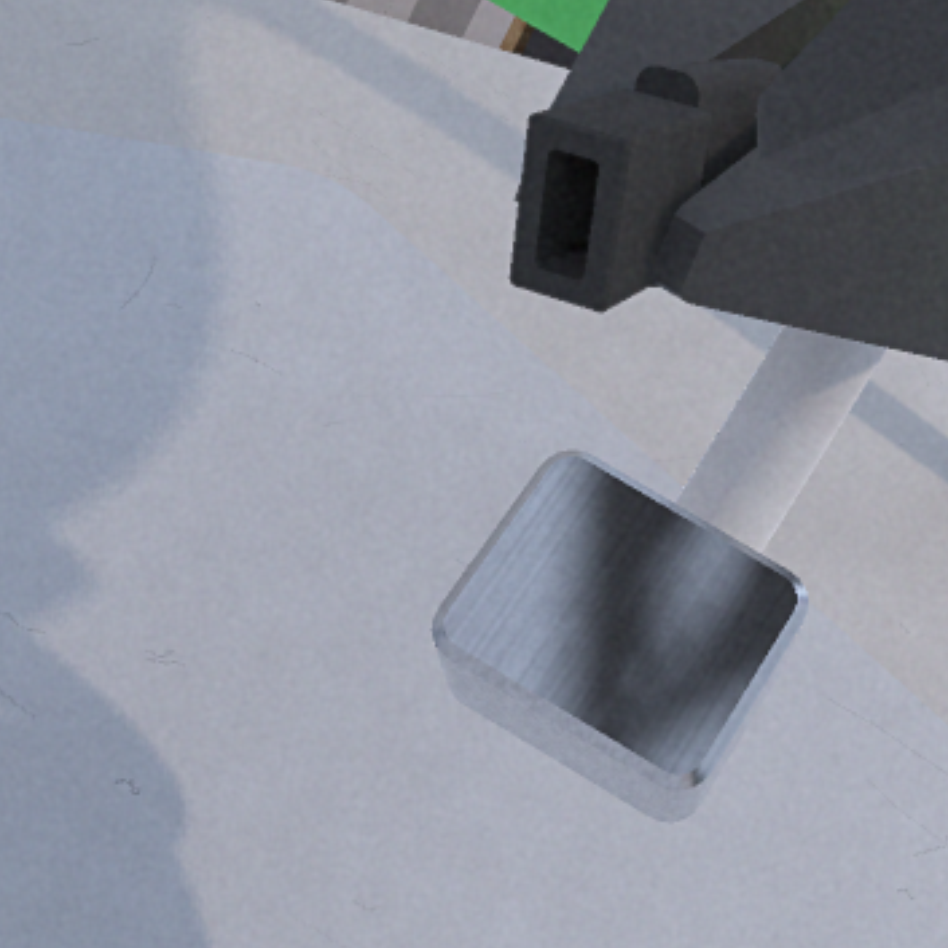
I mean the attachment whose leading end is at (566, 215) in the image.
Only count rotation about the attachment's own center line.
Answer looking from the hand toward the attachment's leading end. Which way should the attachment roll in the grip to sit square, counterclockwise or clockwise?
counterclockwise
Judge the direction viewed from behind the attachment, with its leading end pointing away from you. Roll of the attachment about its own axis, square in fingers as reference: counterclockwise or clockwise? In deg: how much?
14° clockwise
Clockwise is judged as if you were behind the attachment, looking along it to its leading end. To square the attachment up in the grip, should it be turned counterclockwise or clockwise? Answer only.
counterclockwise
